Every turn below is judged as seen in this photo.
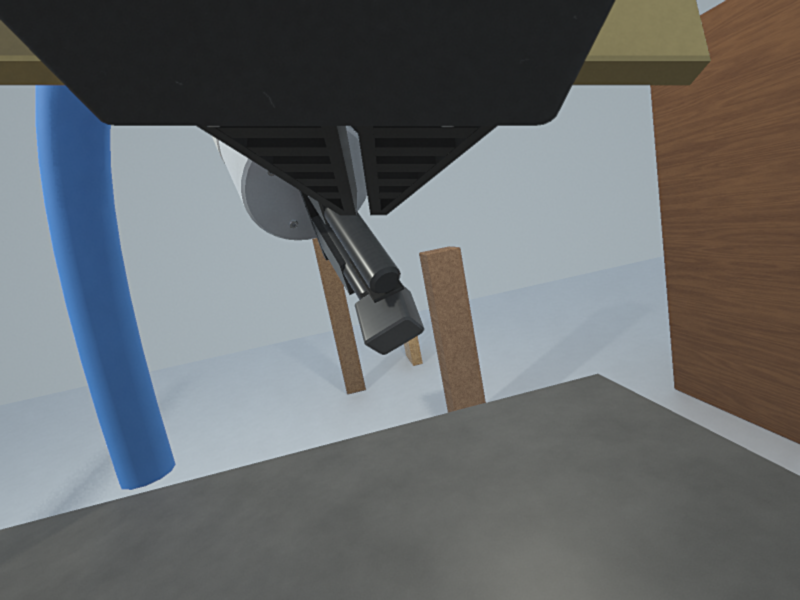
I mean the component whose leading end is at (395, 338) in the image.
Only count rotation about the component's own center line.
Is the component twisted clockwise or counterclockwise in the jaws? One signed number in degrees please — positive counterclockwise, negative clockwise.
26

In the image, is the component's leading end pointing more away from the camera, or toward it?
Toward
